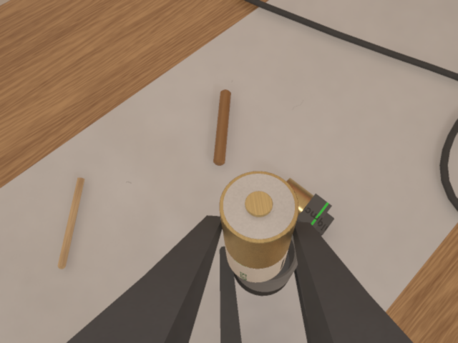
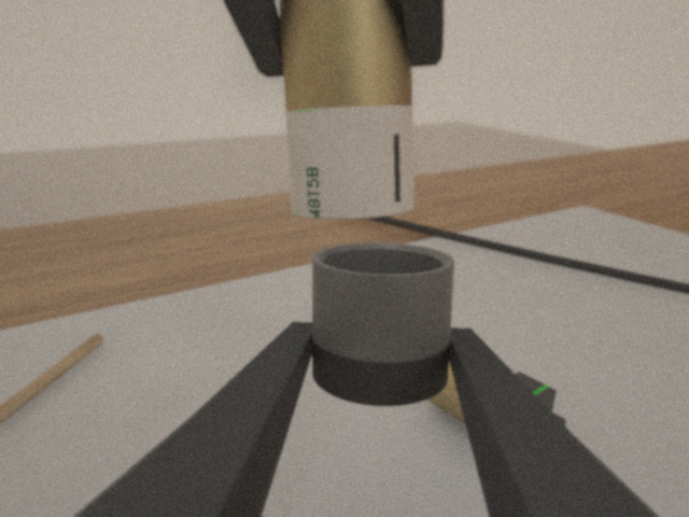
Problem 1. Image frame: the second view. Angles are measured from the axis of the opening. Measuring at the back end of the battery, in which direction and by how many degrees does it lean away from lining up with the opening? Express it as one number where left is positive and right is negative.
+3°

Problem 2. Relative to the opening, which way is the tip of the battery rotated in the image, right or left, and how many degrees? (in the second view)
Right, 3 degrees

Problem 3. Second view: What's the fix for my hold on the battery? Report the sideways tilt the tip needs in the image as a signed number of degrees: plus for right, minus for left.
-3°

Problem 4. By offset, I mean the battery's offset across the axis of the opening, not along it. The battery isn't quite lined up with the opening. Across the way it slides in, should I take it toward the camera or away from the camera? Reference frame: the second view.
away

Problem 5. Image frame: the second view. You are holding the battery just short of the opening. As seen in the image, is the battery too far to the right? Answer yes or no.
No

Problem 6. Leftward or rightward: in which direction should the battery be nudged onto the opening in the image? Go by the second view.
Rightward

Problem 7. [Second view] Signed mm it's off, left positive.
6.8 mm
